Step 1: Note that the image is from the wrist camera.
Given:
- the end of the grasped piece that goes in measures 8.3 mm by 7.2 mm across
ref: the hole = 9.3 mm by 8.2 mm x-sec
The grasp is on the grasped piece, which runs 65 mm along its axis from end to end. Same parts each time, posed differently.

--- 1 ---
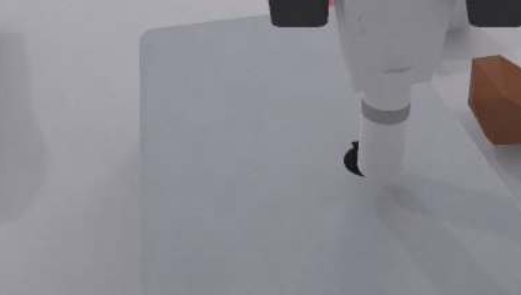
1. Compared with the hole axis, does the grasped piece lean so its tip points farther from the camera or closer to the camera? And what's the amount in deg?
Closer, 1°
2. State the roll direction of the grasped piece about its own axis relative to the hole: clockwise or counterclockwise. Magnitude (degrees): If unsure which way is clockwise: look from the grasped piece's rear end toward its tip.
Counterclockwise, 2°
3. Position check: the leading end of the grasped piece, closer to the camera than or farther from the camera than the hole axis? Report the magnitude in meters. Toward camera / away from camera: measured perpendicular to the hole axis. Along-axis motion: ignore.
Closer, 0.0057 m
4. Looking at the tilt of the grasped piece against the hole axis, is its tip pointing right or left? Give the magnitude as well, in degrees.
Left, 2°
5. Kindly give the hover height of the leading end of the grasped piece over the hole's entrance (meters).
0.0035 m

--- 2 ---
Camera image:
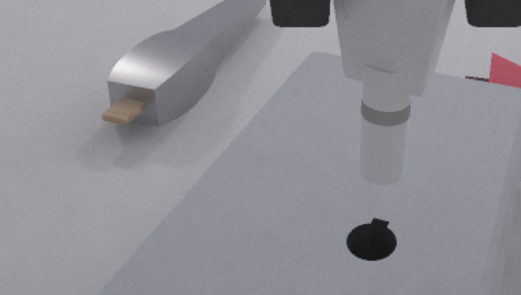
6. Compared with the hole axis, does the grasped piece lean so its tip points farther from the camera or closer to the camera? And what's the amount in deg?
Closer, 1°
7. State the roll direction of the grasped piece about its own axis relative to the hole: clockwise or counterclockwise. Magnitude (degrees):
Clockwise, 5°
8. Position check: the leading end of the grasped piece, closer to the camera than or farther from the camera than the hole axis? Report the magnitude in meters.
Closer, 0.0018 m
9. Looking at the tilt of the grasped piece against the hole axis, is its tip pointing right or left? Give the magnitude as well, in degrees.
Left, 2°
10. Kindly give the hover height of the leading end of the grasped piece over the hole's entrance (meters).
0.0153 m

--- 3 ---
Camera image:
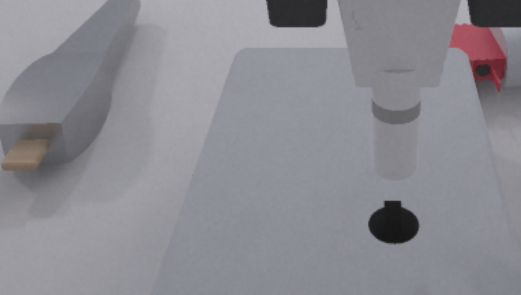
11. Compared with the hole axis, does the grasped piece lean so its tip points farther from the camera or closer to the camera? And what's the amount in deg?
0°
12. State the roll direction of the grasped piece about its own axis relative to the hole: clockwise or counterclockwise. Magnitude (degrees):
0°
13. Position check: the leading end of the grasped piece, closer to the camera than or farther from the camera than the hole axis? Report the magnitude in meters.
0.0000 m
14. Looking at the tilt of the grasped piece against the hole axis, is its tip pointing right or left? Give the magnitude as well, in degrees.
0°
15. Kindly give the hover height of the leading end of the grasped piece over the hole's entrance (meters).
0.0118 m

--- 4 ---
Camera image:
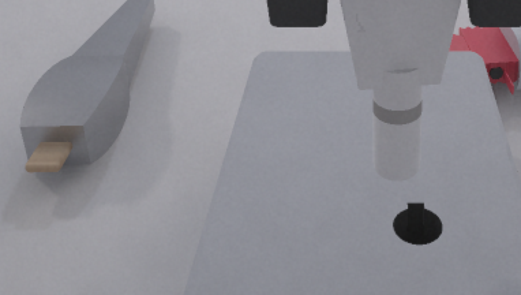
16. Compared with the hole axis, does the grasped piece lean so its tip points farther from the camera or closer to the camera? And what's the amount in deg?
0°
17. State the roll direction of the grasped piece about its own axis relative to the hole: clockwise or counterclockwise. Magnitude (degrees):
Counterclockwise, 7°
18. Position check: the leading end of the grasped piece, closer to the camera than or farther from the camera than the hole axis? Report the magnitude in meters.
Closer, 0.0024 m
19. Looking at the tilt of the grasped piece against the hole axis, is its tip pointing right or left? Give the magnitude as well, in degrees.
0°
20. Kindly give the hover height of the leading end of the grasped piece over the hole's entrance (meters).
0.0139 m

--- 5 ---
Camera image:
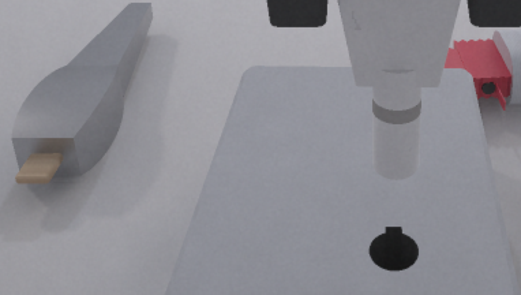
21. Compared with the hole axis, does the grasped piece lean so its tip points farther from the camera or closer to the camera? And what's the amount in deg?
0°
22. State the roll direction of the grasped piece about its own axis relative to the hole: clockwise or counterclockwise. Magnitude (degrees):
0°
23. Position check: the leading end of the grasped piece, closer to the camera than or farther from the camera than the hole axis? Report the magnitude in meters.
0.0000 m
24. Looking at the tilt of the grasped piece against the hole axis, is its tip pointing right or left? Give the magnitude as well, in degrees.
0°
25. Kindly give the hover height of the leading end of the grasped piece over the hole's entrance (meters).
0.0175 m

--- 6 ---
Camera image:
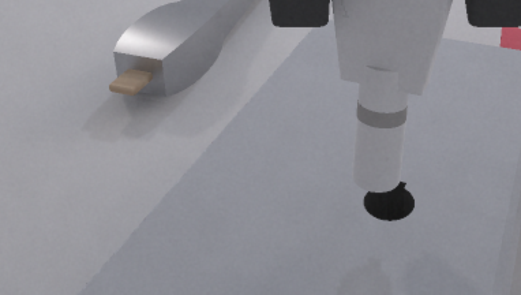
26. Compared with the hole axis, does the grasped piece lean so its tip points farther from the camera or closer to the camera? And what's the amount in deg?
Closer, 8°
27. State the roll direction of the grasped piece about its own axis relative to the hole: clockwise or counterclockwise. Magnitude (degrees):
Counterclockwise, 1°
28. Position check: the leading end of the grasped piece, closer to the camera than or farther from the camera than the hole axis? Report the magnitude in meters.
Closer, 0.0047 m
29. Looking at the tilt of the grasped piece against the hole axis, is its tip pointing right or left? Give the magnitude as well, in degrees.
Left, 4°
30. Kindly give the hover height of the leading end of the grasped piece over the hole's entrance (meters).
0.0084 m

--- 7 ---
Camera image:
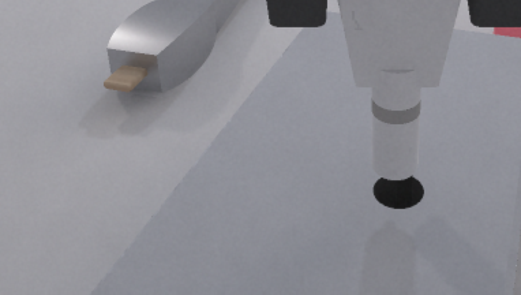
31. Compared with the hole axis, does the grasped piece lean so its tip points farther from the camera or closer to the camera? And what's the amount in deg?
0°
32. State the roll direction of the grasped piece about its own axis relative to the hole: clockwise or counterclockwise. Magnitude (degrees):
Counterclockwise, 17°
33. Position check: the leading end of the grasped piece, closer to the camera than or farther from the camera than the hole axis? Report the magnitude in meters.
Closer, 0.0019 m
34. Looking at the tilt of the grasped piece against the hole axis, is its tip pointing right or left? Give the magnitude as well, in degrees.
0°
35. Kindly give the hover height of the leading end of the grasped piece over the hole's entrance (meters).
0.0066 m

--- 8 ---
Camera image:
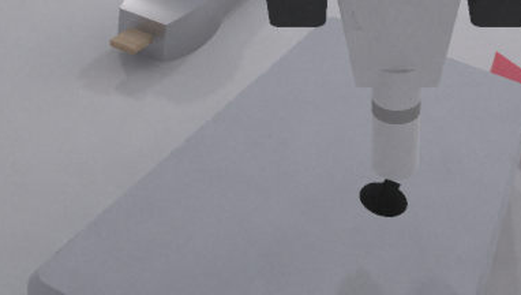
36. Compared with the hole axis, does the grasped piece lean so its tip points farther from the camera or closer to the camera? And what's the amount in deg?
Farther, 4°
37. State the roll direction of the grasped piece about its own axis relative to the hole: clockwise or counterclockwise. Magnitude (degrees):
Counterclockwise, 21°
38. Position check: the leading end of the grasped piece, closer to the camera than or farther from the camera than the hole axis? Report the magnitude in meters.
Closer, 0.0047 m
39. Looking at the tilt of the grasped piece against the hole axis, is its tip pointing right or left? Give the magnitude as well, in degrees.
Right, 11°
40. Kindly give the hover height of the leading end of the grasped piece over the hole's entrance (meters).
0.0106 m
